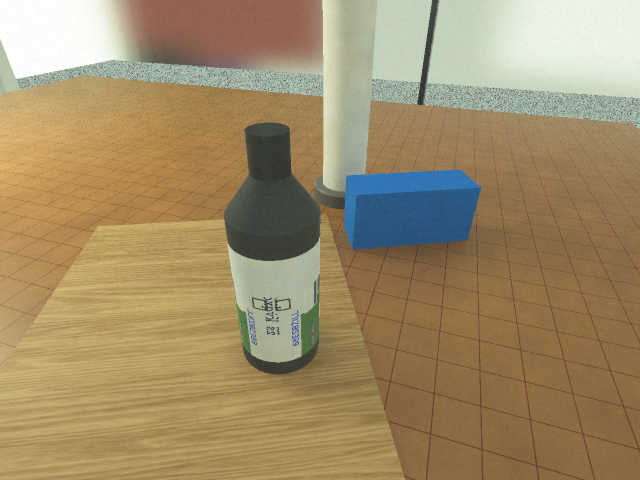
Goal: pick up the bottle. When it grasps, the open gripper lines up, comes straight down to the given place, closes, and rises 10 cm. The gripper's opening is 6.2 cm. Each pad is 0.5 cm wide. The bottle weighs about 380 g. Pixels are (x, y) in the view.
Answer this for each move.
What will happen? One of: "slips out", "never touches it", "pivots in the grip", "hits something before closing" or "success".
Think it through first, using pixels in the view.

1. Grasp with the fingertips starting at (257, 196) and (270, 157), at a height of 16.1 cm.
Way in: clear.
The fingers overlap it by 3.1 cm from their tips.
Width at the pads: 2.7 cm
Once gripped, the pads press on it about 5° from head-on.
Weight: about 380 g
Center of mass: (276, 273), 0.4 cm horizontally from the middle of where it's gripped
The pads can hold that.
Answer: success
